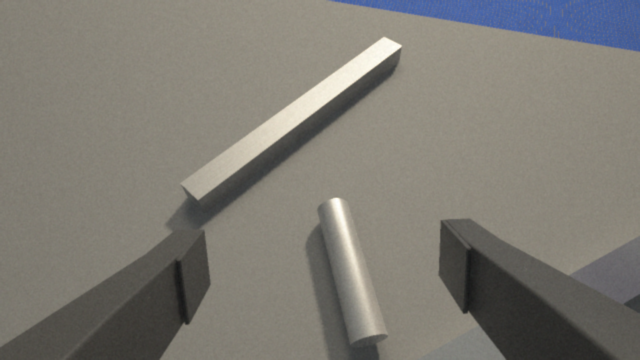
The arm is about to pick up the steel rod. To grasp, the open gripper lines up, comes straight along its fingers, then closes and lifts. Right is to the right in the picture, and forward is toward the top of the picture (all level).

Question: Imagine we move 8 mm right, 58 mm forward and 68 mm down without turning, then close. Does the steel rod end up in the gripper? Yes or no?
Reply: No
